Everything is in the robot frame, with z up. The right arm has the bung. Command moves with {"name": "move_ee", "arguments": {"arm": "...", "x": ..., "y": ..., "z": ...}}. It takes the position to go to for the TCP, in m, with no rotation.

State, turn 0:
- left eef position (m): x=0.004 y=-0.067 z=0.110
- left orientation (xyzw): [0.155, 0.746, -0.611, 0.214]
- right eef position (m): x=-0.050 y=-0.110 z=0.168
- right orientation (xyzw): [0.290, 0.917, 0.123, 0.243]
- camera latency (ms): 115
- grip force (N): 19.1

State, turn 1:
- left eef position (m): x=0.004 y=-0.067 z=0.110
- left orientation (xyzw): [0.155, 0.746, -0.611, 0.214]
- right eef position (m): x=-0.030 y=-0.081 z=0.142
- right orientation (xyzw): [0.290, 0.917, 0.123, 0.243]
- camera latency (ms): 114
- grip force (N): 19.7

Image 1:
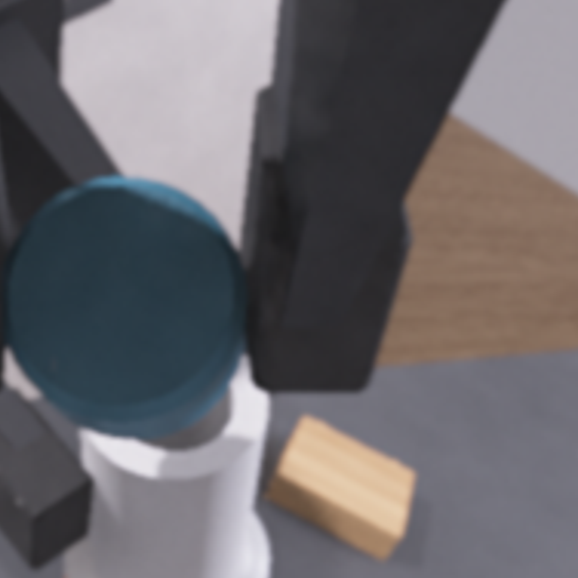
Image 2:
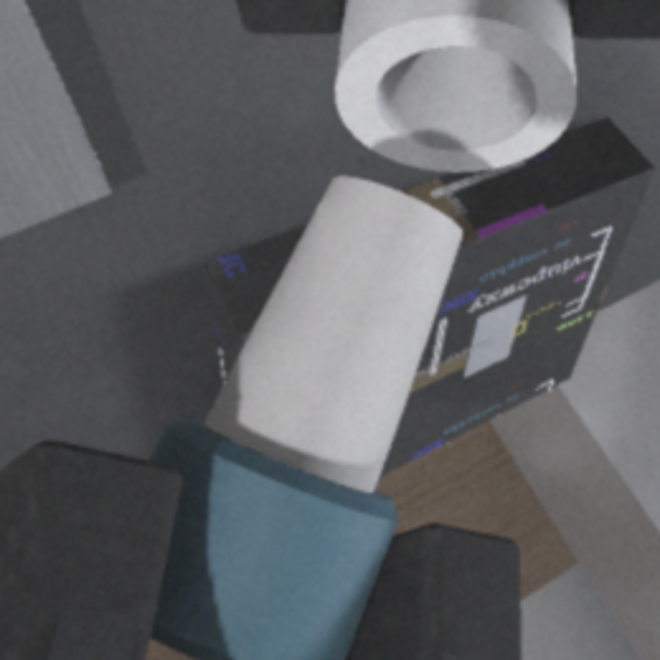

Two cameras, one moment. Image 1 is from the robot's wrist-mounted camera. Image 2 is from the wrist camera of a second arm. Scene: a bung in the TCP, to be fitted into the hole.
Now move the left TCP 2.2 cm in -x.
{"name": "move_ee", "arguments": {"arm": "left", "x": -0.018, "y": -0.067, "z": 0.110}}
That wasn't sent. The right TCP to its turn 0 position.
{"name": "move_ee", "arguments": {"arm": "right", "x": -0.050, "y": -0.110, "z": 0.168}}
